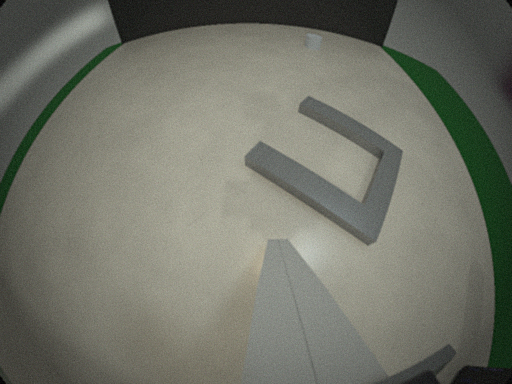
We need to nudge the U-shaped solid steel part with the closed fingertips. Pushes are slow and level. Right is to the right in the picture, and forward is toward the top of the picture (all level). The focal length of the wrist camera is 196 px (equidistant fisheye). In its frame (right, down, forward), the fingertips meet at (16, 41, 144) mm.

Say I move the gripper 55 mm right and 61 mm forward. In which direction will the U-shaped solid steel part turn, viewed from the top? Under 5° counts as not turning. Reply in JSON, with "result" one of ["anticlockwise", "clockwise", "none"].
{"result": "none"}

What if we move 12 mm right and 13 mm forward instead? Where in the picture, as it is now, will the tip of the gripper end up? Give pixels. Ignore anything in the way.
(292, 229)

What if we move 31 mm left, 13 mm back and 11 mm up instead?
(233, 260)

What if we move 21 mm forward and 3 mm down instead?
(275, 220)
